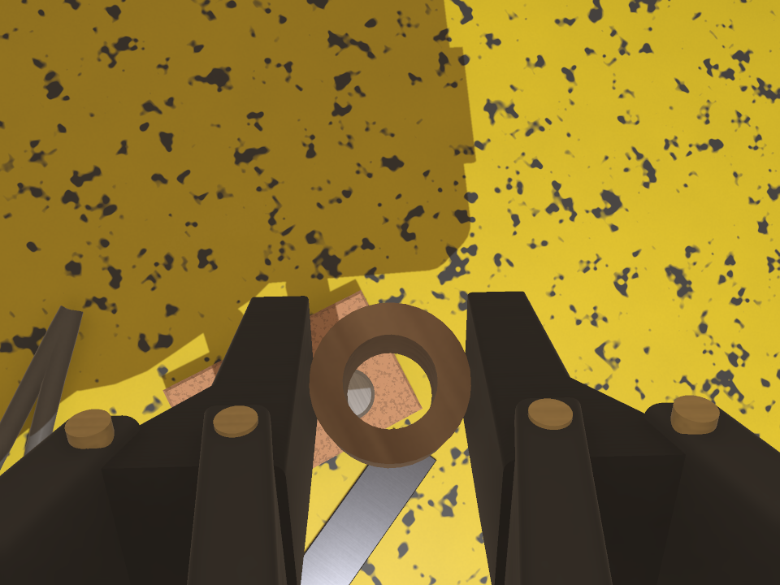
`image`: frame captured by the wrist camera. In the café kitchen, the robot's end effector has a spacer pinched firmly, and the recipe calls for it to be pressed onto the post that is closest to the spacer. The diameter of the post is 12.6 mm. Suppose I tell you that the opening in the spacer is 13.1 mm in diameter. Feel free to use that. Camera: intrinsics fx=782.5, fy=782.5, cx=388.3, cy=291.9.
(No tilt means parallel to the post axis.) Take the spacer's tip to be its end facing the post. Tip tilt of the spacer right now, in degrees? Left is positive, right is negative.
-8°
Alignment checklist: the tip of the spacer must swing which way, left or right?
left
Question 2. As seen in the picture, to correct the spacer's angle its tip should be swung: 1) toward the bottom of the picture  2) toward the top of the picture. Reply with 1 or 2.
2
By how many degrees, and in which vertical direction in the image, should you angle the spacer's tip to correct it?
7° up
